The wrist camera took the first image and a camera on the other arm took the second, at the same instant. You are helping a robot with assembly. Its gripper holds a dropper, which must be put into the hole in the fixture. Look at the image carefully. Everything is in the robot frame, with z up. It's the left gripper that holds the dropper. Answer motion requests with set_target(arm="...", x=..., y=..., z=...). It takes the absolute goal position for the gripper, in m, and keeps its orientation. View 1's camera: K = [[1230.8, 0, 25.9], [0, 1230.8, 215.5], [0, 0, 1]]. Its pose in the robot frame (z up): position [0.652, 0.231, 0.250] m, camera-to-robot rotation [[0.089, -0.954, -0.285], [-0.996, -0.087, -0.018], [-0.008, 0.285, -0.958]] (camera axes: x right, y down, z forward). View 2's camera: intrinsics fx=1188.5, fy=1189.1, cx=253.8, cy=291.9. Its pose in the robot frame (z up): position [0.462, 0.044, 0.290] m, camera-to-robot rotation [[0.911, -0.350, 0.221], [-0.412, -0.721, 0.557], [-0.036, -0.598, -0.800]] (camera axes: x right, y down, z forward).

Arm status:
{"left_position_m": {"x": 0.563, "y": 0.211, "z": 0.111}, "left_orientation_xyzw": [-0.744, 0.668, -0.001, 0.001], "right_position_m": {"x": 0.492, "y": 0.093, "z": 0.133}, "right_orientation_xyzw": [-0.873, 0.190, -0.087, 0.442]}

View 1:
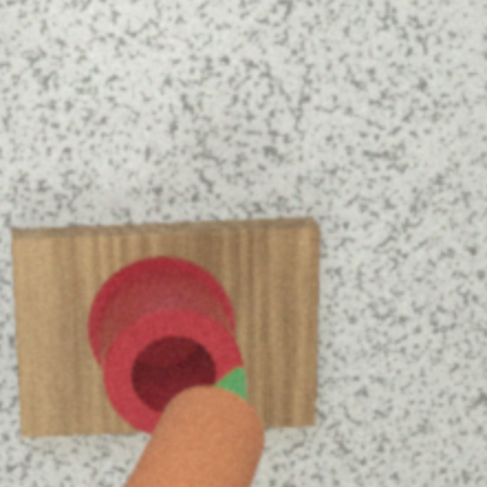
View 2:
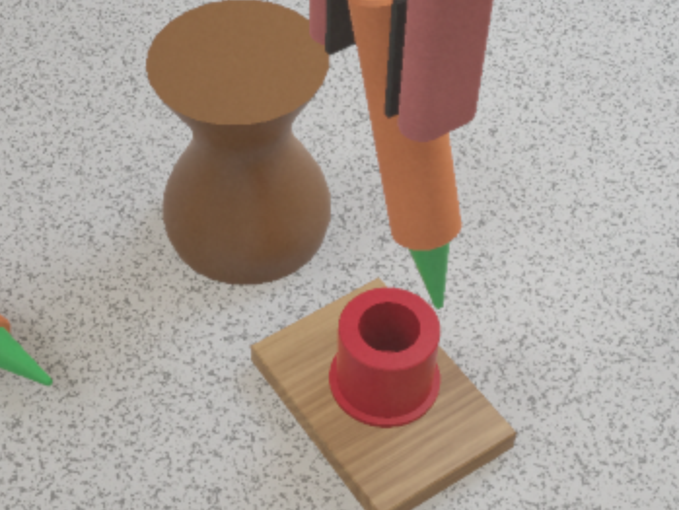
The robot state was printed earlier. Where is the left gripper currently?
{"x": 0.563, "y": 0.211, "z": 0.111}
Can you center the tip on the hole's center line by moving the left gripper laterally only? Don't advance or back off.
set_target(arm="left", x=0.555, y=0.220, z=0.111)
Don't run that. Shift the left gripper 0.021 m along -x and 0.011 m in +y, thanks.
set_target(arm="left", x=0.542, y=0.222, z=0.111)
